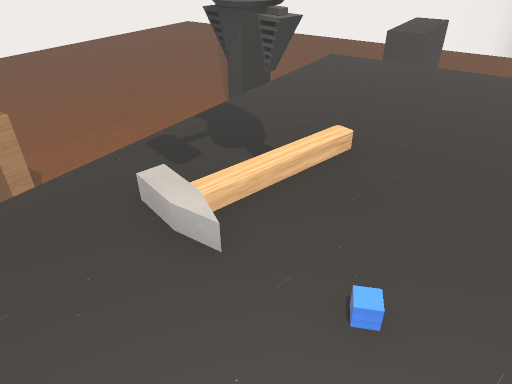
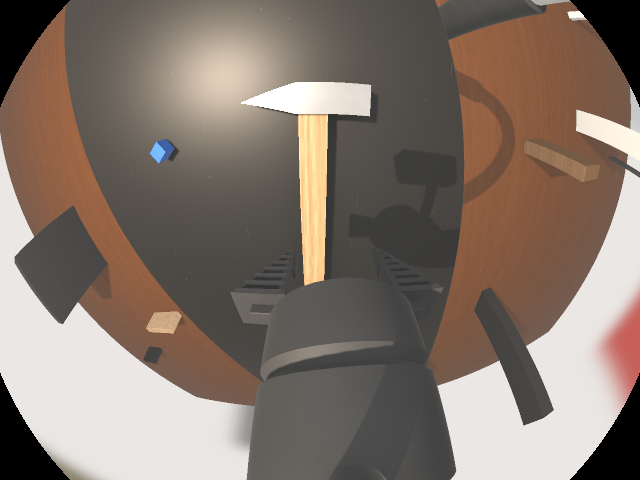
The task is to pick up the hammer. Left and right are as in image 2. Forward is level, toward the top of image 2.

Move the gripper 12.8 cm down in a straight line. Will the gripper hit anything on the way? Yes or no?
Yes
